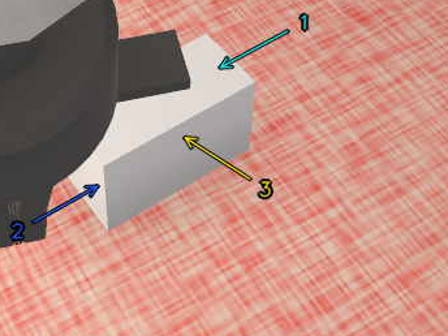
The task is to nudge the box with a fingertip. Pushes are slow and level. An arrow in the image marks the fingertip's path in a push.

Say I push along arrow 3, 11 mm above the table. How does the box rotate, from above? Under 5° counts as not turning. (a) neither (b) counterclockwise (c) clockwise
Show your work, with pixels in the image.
The push goes from [250, 179] to [185, 137].
In the image, it goes mostly left.
The center of mass is at [158, 130]. Projected to the push's height, it's at [158, 149].
The push's line passes above the center of mass.
Pushing left, above the center of mass, turns it counterclockwise.
Answer: b
